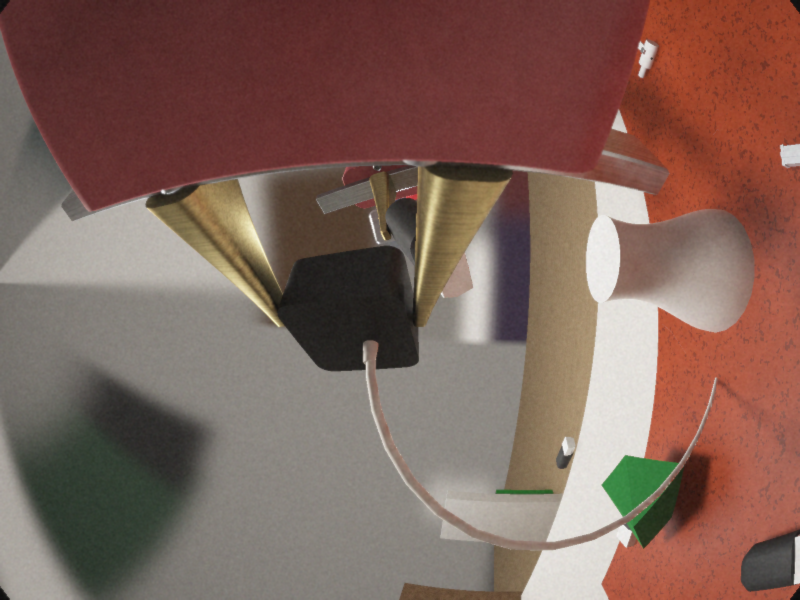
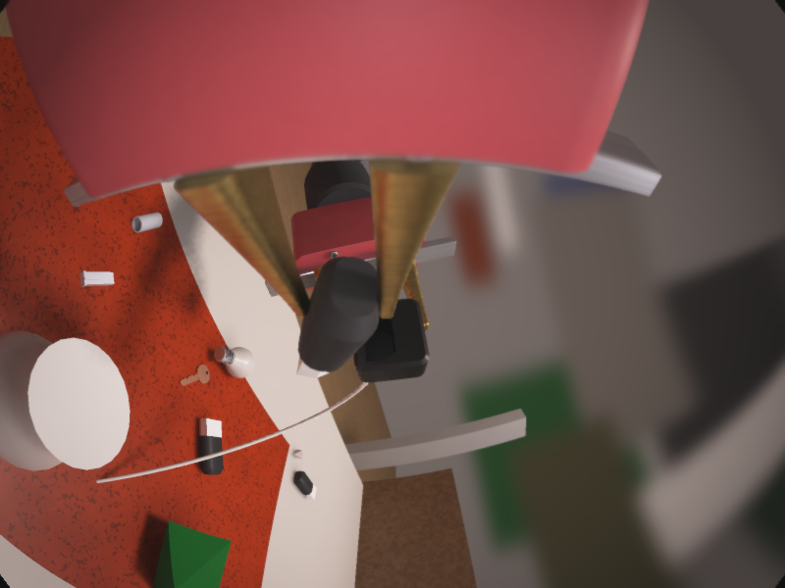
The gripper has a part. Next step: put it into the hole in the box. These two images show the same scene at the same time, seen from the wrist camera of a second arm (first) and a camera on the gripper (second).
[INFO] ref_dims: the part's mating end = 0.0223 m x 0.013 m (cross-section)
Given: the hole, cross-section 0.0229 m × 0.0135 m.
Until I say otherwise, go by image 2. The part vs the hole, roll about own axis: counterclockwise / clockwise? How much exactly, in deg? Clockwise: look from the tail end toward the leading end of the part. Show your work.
Across its leading end, its midline runs from (300, 348) to (331, 354)
Matched to the hole, that would run from (300, 350) to (331, 352)
So it's rolled about 8° clockwise
Answer: 8° clockwise
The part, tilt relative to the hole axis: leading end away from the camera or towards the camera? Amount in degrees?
10° away
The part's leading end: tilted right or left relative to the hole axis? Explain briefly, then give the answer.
Leading end at (316, 351)
50 mm back along its center line: (351, 292)
If it were straight, that would be at (277, 278)
The difference has a component of 68.6 px right
At about 3.76 px/mm, that's 68.6 / 3.76 = 18.2 mm
Its tail end leans asin(18.2 / 50) = 21° that way, so its leading end points left
Answer: Left
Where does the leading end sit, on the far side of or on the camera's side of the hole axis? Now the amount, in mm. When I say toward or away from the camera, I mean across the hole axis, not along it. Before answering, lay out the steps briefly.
Image 2: leading end at (316, 351), hole at (379, 337)
Image 1: leading end at (454, 276), hole at (375, 293)
Let g be the gap along the axis, d the offset away from image 2's camera, and s the offset to the right in image 2
s ≈ -27.9 mm
In image 2 it looks -4.2 mm out along the axis: 0.43 g + 0.88 d + 0.21 s = -4.2
In image 1 it looks 8.9 mm out along the axis: 0.75 g + 0.65 d - 0.06 s = 8.9
Solving: g = 13.9 mm, d = -4.9 mm
Answer: 4.9 mm to the camera's side
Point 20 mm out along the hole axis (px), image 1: (379, 252)
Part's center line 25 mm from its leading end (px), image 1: (426, 244)
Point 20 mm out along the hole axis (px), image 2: (377, 315)
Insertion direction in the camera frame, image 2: [-0.01, 0.55, 0.83]
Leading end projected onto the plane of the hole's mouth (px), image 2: (322, 363)
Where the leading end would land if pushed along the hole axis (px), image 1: (458, 304)
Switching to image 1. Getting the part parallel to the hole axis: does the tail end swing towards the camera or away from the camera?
Towards
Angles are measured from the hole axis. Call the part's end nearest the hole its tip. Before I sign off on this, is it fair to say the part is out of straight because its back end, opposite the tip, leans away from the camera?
Yes
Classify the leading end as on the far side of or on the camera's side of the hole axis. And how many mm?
7.1 mm to the far side
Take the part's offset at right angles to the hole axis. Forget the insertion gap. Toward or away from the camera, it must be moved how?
Toward the camera
